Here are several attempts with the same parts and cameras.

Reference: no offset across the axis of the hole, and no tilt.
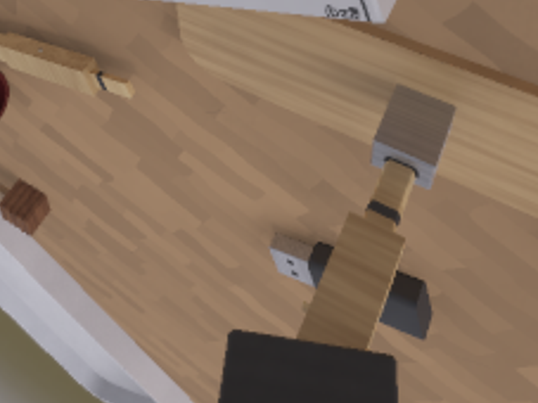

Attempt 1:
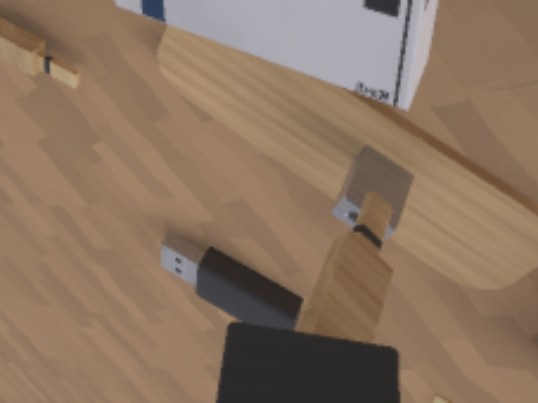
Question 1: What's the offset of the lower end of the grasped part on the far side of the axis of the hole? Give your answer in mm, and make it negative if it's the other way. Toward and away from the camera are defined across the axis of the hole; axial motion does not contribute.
-9.8

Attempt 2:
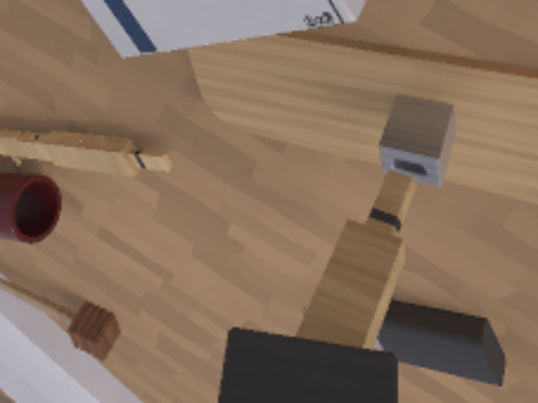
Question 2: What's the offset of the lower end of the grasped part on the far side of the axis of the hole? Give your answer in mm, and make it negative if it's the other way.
-3.6

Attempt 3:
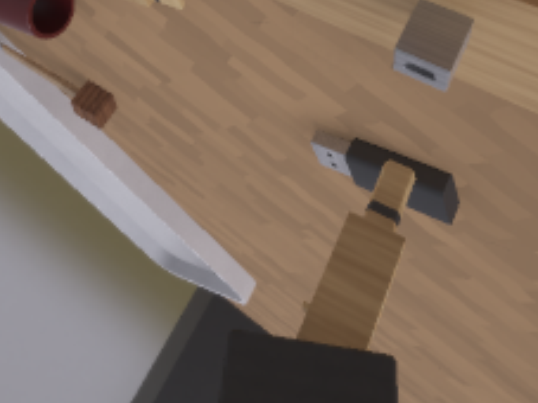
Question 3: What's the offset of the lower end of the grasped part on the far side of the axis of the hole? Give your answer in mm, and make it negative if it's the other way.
-0.8

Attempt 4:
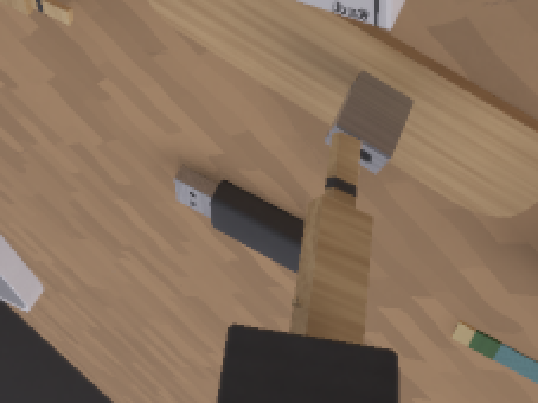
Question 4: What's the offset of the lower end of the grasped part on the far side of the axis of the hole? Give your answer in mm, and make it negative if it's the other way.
-5.5

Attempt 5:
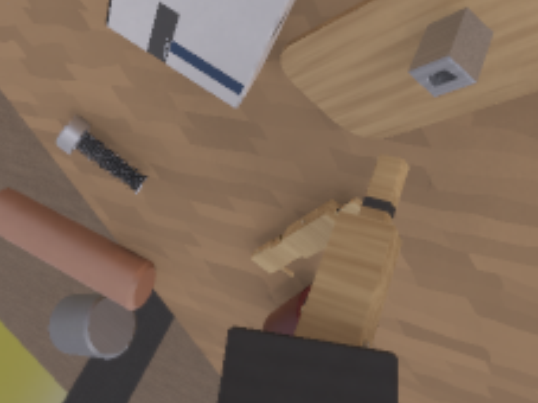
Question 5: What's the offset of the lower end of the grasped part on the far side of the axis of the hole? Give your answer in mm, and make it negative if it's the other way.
1.8

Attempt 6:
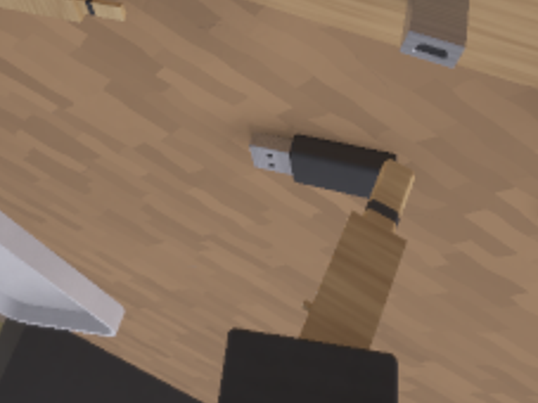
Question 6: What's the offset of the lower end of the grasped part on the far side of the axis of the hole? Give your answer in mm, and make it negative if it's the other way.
0.7

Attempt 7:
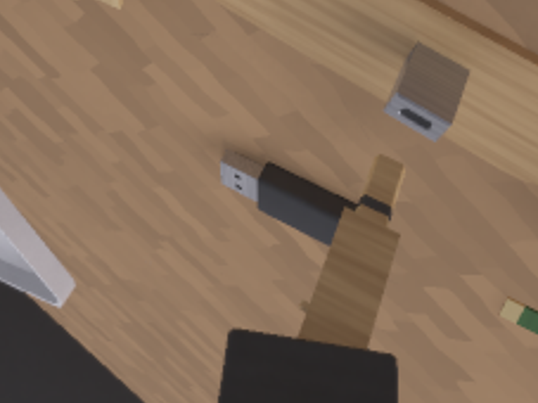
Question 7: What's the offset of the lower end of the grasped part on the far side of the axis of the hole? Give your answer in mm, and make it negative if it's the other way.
-1.2
